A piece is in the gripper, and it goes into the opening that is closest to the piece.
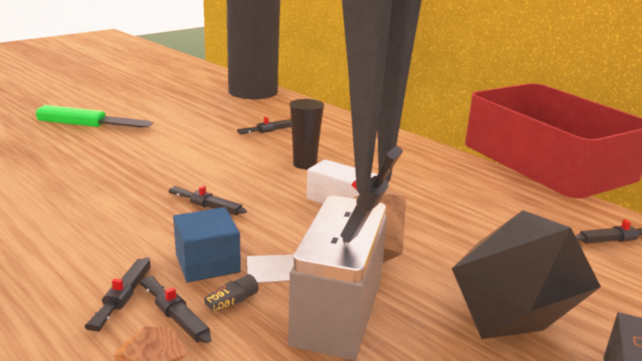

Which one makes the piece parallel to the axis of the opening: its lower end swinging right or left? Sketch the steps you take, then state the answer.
Lower end at [345, 242]
50 mm back along its center line: [376, 186]
If it were straight, that would be at [350, 159]
The difference has a component of 26.3 px right
At about 1.97 px/mm, that's 26.3 / 1.97 = 13.4 mm
Its rear end leans asin(13.4 / 50) = 16° that way, so its lower end points left
So: right
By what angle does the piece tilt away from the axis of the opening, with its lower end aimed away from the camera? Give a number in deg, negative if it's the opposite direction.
+23
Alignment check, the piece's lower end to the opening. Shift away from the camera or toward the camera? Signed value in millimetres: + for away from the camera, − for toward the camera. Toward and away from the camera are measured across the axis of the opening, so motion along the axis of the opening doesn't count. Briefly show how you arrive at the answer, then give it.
Lower end at [345, 242], opening at [334, 240]
Gap along the axis ≈ 0.6 mm
Pushed straight in, it lands at [345, 242]
Its miss has a component of 1.7 px toward the camera
Scale that way ≈ 0.93 px/mm
Offset = 1.7 / 0.93 = 1.8 mm
So: +1.8
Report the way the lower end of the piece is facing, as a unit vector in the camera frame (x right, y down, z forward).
[-0.28, 0.63, 0.72]
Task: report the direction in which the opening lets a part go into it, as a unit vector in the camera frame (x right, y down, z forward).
[-0.04, 0.90, 0.43]
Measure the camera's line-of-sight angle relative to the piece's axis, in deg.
39 degrees
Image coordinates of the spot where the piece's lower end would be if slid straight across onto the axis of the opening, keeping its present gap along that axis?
[334, 239]
